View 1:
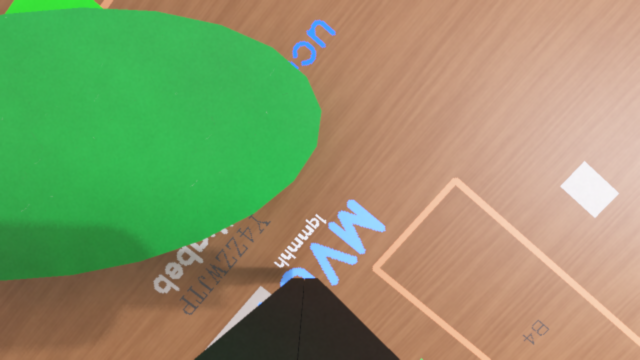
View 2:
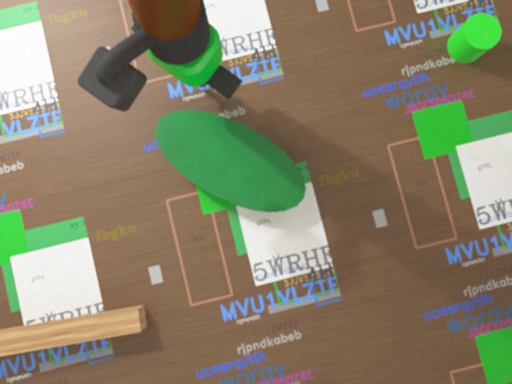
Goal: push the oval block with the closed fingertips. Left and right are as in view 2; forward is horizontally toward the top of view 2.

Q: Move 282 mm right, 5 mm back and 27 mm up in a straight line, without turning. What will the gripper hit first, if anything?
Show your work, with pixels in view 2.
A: Path of the gripper's tip: (198, 83) to (483, 79)
Height above the table: 8 mm to 36 mm
Nothing is in the way.
Answer: Nothing
